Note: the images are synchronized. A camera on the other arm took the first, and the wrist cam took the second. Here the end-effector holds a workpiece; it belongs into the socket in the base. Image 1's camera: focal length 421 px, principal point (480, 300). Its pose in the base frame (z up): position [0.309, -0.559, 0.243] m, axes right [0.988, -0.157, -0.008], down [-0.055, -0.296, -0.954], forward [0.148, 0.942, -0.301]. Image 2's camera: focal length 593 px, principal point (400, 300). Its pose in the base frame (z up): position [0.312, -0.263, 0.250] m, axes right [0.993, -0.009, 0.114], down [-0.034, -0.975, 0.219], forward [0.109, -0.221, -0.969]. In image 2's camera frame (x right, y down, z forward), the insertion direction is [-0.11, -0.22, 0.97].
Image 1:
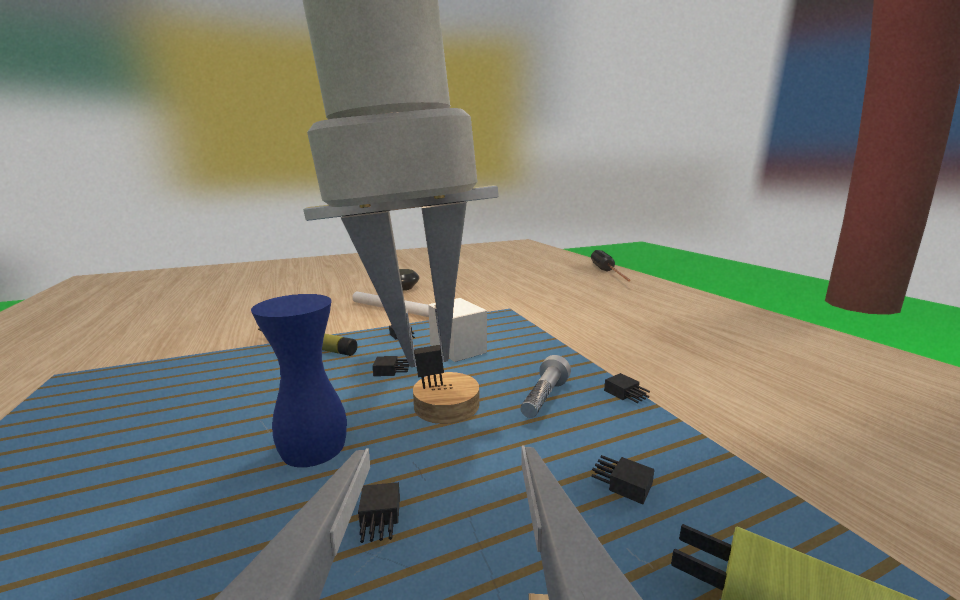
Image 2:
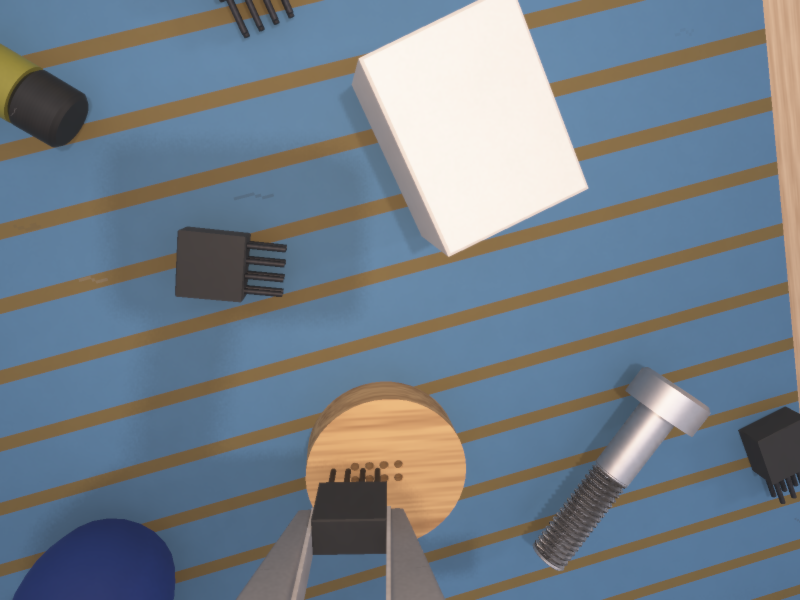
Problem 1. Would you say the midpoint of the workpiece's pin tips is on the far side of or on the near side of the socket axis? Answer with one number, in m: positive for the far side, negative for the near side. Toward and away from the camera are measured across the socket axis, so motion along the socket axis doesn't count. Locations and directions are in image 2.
-0.0005

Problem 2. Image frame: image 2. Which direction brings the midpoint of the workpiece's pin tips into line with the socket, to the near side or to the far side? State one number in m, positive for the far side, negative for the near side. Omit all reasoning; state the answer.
0.0005

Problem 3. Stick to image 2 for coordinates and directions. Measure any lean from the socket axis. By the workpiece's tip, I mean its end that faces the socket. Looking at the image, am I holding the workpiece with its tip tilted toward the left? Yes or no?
No

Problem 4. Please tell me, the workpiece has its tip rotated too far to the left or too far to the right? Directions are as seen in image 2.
Too far to the right.

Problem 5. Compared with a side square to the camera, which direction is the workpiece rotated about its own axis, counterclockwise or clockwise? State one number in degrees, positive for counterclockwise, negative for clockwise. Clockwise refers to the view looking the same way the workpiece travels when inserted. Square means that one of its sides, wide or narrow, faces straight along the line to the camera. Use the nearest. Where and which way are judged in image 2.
7
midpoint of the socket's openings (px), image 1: (441, 387)
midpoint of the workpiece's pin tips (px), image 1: (433, 385)
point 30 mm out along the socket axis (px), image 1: (440, 340)
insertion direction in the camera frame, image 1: [0.01, 0.95, 0.30]
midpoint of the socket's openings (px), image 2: (376, 472)
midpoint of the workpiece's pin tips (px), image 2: (355, 477)
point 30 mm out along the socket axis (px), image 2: (388, 550)
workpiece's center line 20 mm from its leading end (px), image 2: (350, 527)
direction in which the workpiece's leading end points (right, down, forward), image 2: [-0.02, -0.22, 0.97]
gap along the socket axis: 0.0017 m
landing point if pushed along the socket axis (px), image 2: (355, 473)
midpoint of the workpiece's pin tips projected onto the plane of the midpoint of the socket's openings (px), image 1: (433, 387)
